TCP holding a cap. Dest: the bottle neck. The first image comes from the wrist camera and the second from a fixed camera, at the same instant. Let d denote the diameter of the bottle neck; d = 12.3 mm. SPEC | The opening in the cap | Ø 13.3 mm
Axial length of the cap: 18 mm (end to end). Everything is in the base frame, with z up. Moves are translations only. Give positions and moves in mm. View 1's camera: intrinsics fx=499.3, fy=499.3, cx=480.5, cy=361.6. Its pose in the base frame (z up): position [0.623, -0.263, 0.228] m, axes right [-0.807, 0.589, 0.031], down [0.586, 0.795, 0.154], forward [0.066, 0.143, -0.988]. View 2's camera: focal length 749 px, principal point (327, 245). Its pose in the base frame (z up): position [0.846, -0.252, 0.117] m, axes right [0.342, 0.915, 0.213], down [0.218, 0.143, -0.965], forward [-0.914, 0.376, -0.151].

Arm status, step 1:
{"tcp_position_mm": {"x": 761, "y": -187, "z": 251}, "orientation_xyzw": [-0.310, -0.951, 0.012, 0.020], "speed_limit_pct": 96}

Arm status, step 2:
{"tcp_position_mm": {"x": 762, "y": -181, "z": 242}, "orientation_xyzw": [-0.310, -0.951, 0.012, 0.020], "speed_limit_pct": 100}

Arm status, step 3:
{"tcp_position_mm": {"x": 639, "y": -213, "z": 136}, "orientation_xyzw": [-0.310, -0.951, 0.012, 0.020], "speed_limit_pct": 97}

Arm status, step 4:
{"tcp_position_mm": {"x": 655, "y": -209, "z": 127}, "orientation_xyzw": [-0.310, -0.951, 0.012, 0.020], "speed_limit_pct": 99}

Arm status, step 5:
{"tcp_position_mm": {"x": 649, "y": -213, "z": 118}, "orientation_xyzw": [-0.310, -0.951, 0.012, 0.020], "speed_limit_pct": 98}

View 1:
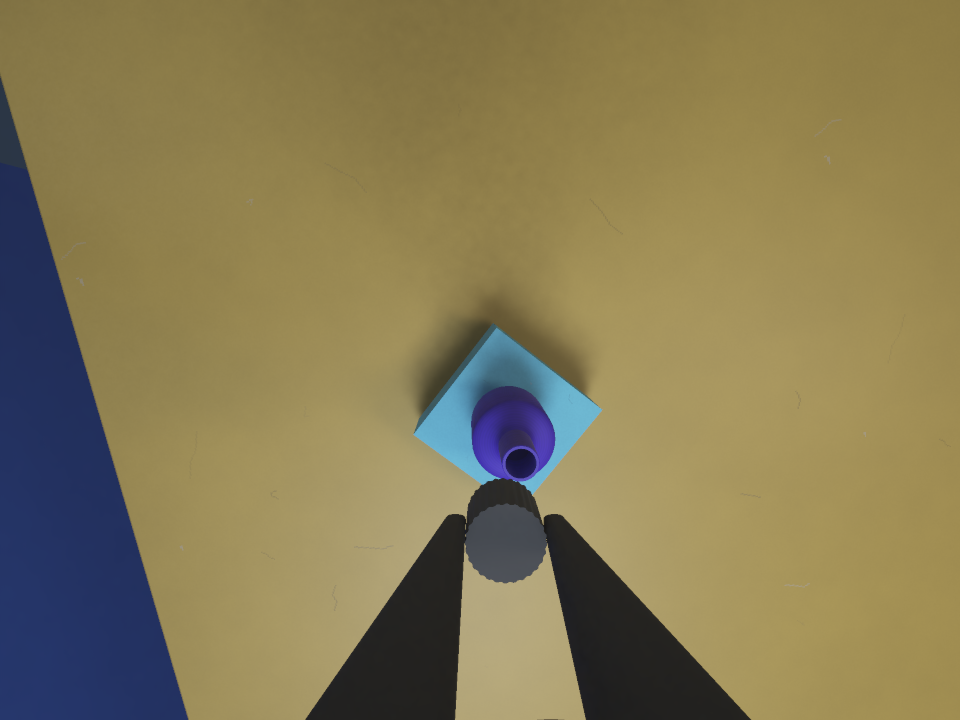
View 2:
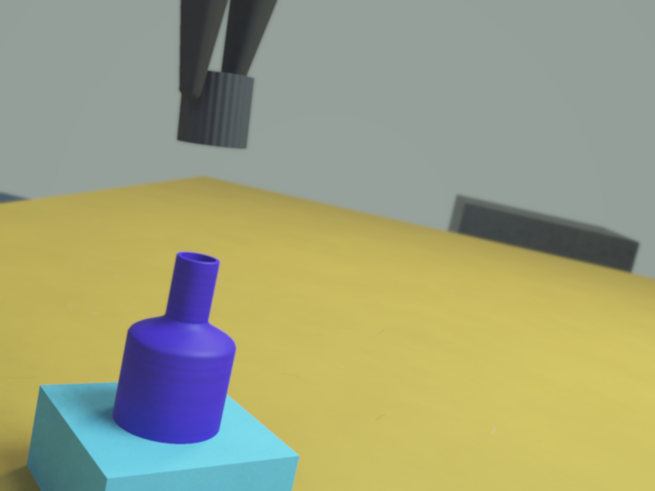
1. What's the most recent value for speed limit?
98%
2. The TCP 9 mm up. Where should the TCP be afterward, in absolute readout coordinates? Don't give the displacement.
{"x": 649, "y": -213, "z": 127}
